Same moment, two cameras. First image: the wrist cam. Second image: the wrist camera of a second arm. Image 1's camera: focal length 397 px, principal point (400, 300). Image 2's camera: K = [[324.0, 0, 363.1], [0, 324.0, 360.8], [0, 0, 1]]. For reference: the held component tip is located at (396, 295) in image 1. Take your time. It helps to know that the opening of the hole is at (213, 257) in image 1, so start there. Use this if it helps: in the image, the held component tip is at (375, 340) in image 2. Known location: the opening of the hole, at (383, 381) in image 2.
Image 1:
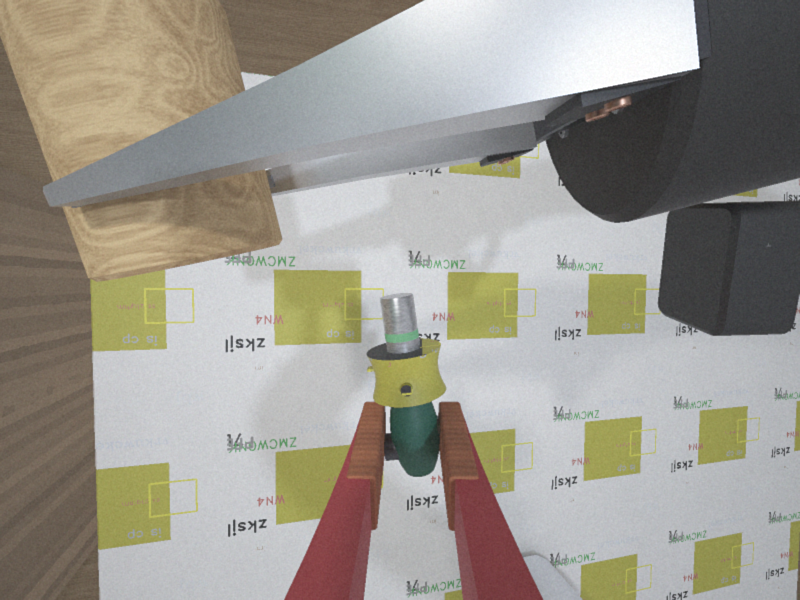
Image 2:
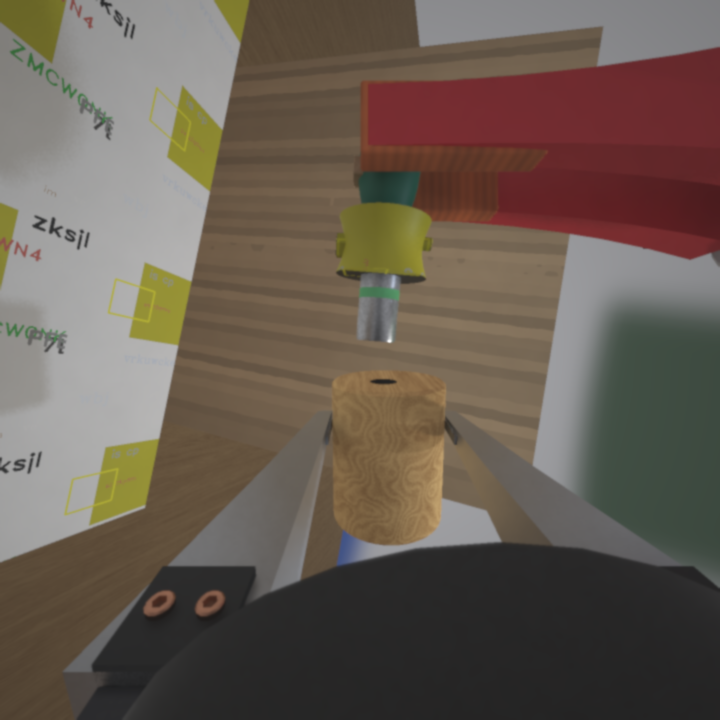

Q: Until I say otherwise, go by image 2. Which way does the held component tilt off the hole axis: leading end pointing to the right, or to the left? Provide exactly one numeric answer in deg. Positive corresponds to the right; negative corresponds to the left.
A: -4
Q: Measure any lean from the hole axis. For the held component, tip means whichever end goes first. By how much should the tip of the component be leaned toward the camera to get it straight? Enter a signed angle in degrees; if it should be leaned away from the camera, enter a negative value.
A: -3°
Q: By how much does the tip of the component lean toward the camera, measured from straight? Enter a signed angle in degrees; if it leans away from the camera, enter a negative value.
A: 3°
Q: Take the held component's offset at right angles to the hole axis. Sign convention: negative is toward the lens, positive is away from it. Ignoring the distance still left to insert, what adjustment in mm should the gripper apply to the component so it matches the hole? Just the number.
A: 54.4
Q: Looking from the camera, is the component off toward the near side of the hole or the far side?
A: Near side
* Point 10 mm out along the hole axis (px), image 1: (222, 288)
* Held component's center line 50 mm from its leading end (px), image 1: (415, 435)
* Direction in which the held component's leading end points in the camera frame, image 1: [-0.13, -0.98, -0.14]
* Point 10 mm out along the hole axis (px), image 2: (383, 360)
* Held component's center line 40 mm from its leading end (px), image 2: (387, 197)
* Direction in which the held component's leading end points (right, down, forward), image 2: [-0.08, 0.99, 0.10]
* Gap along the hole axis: 0.0237 m
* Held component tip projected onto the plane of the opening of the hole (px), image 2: (375, 419)
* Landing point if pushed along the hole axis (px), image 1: (382, 224)
